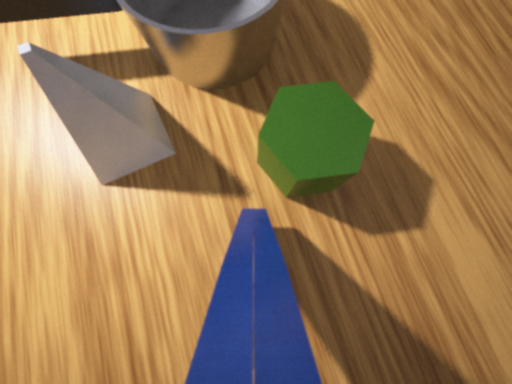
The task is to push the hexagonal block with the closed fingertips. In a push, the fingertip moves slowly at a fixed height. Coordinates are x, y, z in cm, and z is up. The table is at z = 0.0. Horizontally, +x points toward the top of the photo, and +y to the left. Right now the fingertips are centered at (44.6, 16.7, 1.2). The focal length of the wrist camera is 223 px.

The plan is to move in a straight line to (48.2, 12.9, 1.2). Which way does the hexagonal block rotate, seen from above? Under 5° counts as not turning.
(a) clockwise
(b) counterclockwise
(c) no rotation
b
